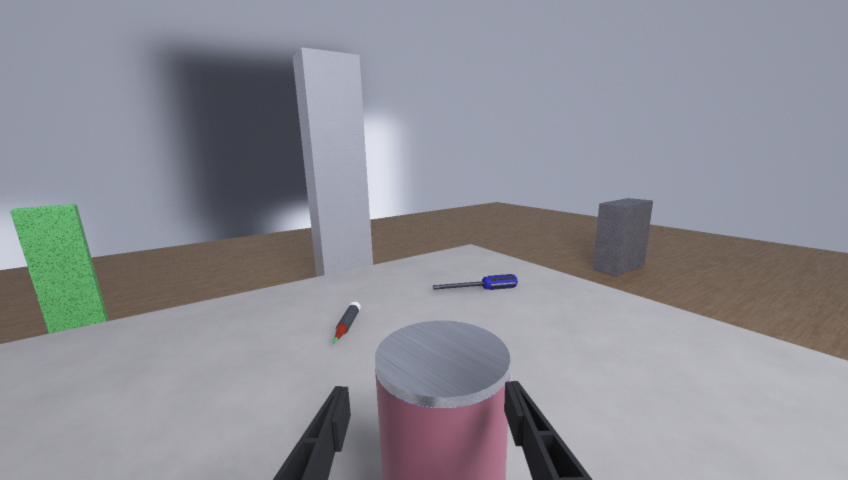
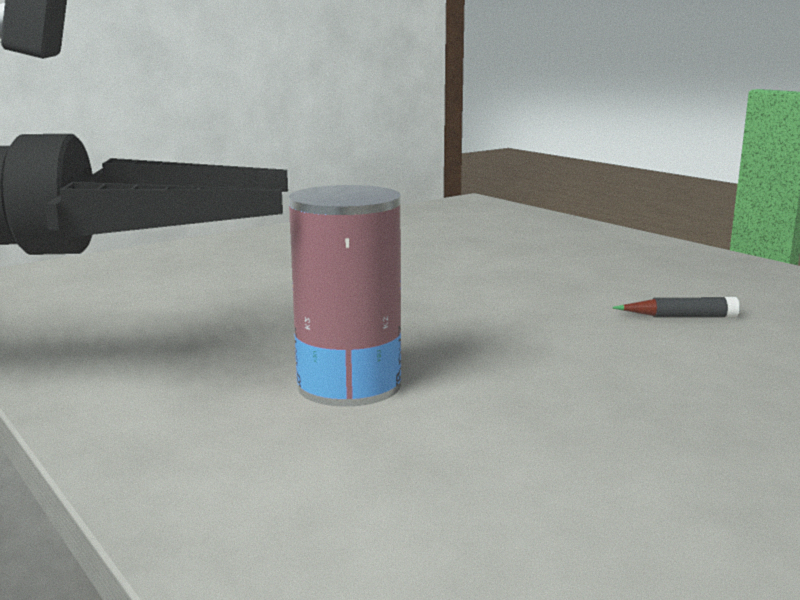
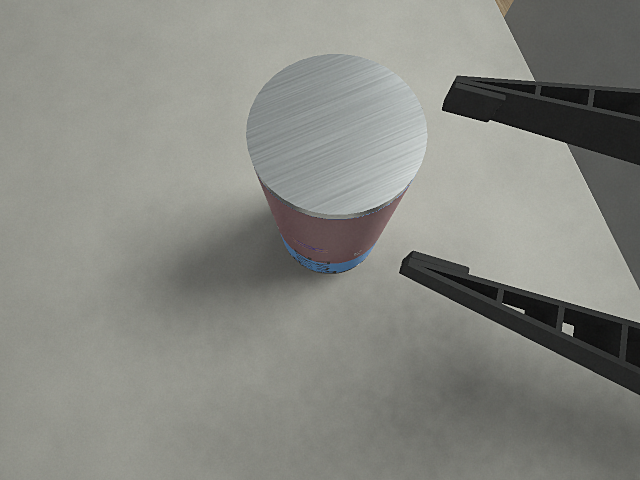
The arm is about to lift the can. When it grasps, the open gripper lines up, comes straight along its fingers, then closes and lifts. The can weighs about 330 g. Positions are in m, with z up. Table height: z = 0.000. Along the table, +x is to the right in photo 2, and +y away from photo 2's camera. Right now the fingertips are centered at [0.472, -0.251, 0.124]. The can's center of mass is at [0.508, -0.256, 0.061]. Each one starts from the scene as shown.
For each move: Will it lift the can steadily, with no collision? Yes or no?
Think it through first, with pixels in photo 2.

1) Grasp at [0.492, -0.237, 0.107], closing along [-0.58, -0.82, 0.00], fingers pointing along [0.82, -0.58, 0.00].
Open fingertips: [287, 222] and [352, 204]
Their height above the table: 0.107 m
Way in: clear.
The fingers overlap it by 0.009 m from their tips.
They meet a corner or a slope.
That's too steep for friction to hold.
Answer: No

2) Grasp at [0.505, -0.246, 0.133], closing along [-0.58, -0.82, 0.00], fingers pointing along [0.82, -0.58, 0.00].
Open fingertips: [306, 180] and [371, 166]
Their height above the table: 0.133 m
Way in: clear.
Between the pads: nothing. They close 0.004 m to the side of it.
Answer: No
